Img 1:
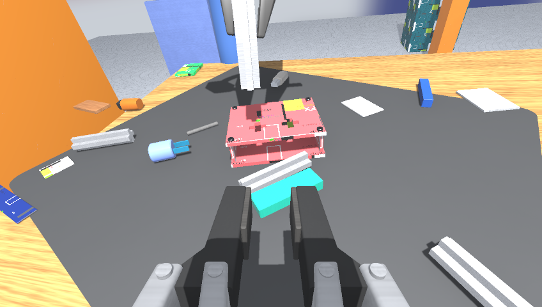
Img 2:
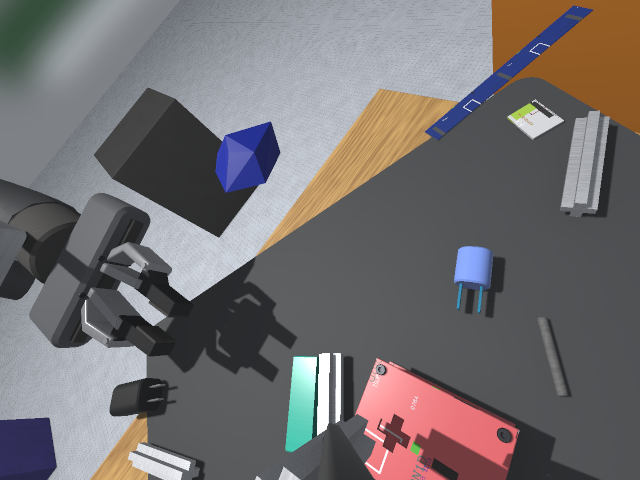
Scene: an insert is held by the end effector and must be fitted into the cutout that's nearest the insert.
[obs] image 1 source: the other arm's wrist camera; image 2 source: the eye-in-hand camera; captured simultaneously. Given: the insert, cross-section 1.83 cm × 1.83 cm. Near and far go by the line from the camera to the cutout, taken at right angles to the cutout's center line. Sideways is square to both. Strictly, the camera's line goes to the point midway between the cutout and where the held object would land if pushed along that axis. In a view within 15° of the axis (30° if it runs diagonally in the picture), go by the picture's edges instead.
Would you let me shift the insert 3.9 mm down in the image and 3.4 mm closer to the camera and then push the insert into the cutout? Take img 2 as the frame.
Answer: Not yet. Swing the insert's tail end 8 deg up in the image and 3 deg farther from the camera, pivoting on its tip. Then make that move, and slide it straight in.
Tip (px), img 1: [250, 87]
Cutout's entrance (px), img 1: [257, 126]
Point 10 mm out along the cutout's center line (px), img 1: [256, 118]
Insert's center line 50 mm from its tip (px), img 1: [245, 30]
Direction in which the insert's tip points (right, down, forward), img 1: [0.05, 0.86, 0.50]
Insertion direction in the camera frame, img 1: [0.10, 0.78, 0.62]
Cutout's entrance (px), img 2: [393, 433]
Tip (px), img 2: [355, 436]
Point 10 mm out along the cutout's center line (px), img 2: [388, 434]
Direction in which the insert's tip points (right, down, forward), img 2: [0.38, 0.31, 0.87]
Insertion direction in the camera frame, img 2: [0.47, 0.40, 0.79]
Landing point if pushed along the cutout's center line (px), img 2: [385, 427]
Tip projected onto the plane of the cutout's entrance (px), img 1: [257, 129]

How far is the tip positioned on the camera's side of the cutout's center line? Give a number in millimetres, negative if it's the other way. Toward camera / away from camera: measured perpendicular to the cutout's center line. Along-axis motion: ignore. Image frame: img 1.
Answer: +5.1

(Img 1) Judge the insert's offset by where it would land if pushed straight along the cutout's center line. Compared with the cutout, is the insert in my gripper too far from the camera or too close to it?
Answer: It's too close to the camera.
